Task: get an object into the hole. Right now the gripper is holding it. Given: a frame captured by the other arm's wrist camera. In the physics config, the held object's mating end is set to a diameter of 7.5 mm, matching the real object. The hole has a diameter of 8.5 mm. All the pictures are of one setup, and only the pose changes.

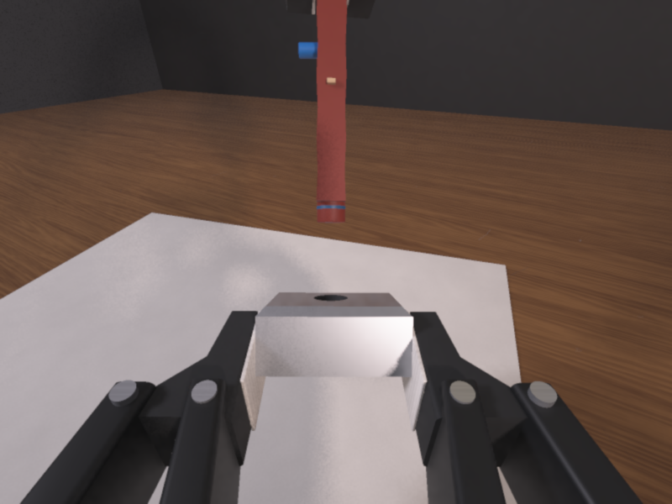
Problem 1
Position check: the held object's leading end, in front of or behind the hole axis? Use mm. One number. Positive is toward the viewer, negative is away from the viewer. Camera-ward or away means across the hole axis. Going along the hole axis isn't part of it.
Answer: 0.0
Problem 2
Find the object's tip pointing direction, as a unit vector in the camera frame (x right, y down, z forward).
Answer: [-0.01, 1.00, 0.05]

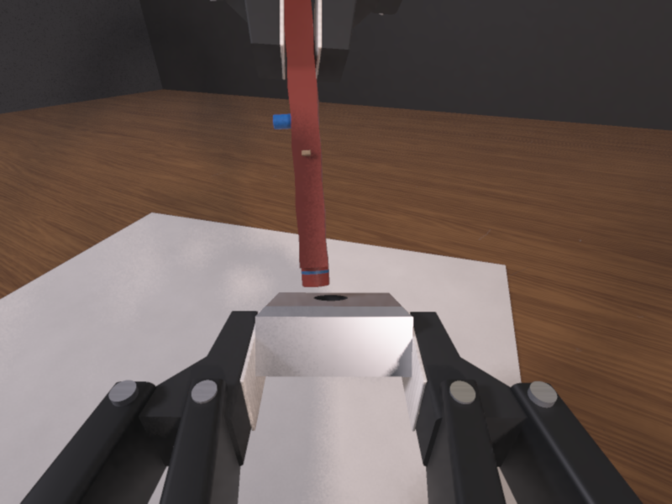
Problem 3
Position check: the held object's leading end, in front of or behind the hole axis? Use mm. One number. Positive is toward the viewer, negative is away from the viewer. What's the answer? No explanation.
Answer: -1.2
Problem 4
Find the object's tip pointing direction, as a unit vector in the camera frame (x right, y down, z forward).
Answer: [0.06, 1.00, 0.03]
